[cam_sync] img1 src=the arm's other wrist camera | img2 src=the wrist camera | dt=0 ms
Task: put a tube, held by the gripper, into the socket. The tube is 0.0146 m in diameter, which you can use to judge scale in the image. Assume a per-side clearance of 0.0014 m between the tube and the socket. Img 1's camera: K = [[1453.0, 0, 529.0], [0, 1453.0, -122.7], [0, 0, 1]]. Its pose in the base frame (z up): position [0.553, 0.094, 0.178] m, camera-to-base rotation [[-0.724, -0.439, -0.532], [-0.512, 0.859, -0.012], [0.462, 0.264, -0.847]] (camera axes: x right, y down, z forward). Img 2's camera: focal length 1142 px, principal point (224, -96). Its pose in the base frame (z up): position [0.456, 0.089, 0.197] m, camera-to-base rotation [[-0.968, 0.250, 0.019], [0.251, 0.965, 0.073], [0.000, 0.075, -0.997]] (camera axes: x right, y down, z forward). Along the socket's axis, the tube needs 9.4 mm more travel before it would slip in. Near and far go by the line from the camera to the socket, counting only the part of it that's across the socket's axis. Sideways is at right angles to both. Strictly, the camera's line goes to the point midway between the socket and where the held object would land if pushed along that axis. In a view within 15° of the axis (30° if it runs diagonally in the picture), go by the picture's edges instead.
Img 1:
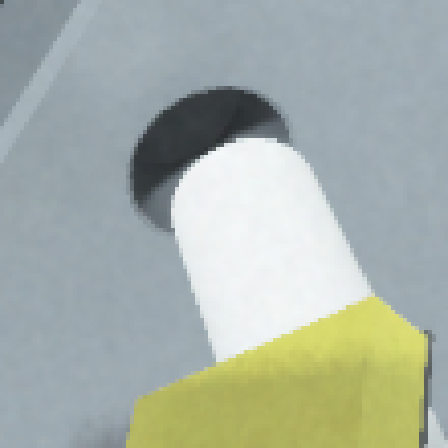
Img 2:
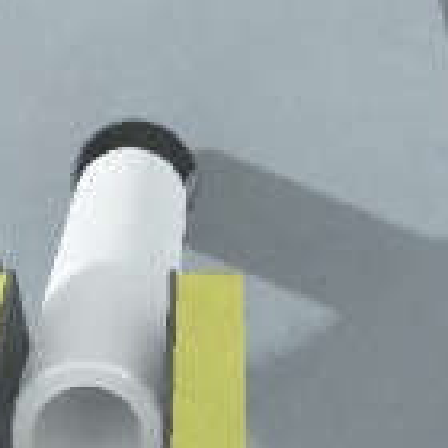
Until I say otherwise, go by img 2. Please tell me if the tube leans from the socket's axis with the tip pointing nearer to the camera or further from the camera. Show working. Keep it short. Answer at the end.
If it were straight, the tube would be seen about 19° from end-on
It's seen about 26° from end-on
Its rear end leans 26 - 19 = 7° further from the camera, so its tip points nearer to the camera
Answer: nearer

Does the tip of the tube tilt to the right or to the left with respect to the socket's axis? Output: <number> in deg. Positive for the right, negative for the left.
-1

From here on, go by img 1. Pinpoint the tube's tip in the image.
(244, 202)

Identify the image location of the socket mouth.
(214, 166)

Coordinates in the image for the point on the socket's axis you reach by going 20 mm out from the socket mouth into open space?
(273, 257)

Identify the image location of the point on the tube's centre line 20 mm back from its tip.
(293, 322)

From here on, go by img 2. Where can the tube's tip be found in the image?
(130, 200)

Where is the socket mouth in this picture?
(135, 181)

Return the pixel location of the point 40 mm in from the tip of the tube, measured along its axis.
(98, 377)

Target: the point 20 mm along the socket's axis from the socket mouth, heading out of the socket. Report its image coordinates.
(123, 233)

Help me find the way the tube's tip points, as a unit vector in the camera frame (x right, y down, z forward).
[0.00, -0.18, 0.98]

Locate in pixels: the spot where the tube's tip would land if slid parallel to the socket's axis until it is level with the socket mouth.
(136, 178)

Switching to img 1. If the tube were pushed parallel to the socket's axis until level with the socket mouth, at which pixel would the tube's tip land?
(218, 162)
